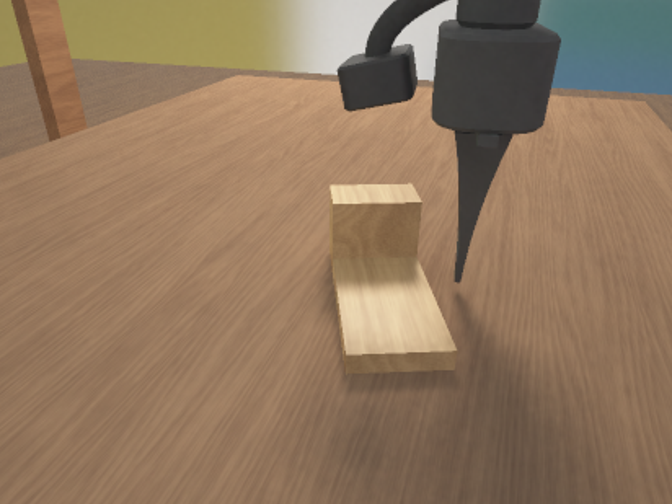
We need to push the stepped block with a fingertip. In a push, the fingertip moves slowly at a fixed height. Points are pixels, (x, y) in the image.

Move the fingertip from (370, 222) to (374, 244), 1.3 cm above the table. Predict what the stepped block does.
It slides along with almost no turn.
